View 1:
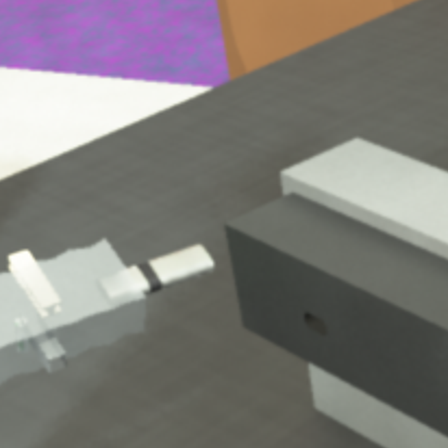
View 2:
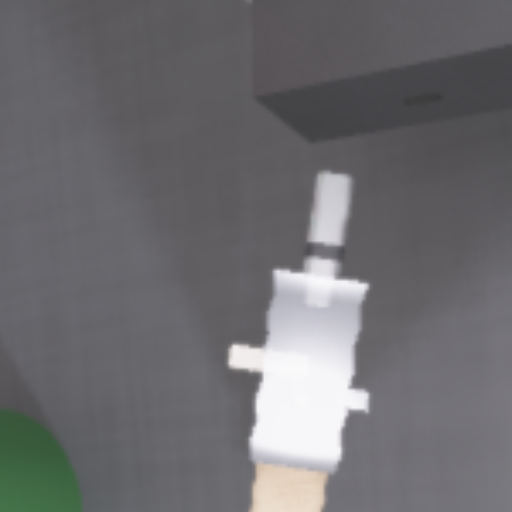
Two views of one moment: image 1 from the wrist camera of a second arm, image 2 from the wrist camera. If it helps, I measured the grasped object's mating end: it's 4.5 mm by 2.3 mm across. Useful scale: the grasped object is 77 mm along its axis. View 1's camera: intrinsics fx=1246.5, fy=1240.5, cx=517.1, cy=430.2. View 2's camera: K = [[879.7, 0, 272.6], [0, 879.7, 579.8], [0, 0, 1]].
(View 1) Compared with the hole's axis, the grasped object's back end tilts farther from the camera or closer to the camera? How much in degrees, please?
farther, 6.6°

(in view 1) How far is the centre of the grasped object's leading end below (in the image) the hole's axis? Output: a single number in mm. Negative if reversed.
-15

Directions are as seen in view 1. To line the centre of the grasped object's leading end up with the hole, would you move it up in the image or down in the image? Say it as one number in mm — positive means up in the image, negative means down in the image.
-15

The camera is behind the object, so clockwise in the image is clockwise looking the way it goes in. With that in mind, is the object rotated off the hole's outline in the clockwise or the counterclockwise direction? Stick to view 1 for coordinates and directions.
It's rotated off in the clockwise direction.

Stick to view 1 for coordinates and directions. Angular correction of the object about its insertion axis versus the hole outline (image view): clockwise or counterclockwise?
counterclockwise

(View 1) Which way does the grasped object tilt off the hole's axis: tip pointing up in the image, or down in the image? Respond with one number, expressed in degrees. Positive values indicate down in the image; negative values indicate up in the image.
6.4

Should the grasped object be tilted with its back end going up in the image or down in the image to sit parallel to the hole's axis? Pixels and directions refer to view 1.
down

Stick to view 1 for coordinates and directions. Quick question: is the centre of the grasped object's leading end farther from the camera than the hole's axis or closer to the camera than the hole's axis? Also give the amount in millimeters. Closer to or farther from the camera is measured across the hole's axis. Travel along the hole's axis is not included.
closer, 3 mm

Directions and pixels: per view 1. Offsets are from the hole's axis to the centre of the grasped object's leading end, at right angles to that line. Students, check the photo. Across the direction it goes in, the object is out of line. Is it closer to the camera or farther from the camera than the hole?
Closer
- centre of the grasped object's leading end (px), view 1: (206, 257)
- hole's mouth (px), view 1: (315, 324)
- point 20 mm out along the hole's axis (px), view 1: (206, 384)
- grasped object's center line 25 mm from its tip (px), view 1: (30, 318)
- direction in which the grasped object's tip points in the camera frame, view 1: [0.77, -0.38, 0.51]
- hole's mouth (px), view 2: (421, 99)
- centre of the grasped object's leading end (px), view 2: (335, 176)
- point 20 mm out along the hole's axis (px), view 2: (419, 262)
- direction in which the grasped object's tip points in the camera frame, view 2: [0.14, -0.97, -0.18]
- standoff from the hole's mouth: 12 mm
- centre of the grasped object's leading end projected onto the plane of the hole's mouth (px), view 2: (335, 64)
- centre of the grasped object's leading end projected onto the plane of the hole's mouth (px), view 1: (275, 224)

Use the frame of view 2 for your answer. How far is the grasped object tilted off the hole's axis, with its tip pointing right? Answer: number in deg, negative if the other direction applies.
9.0

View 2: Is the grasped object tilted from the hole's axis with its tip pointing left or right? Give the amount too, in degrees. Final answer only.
right, 9.0°
